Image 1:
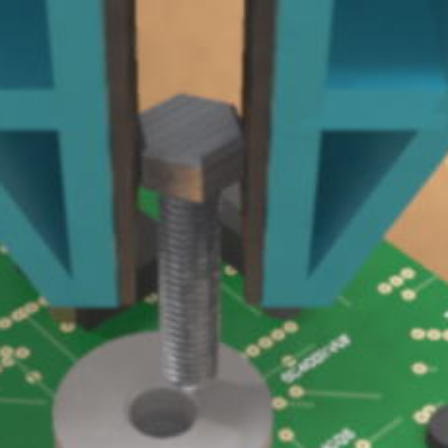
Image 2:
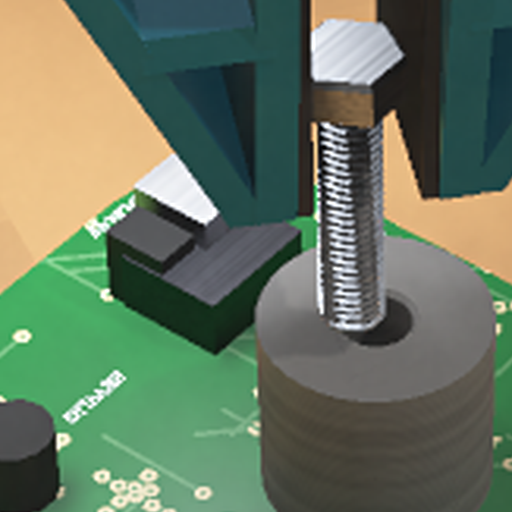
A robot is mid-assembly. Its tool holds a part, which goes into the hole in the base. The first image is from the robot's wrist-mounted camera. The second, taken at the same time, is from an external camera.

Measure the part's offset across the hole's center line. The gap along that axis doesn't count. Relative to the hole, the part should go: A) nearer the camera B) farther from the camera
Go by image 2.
B

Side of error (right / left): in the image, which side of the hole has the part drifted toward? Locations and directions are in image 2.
Left

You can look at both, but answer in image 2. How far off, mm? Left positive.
1.4 mm
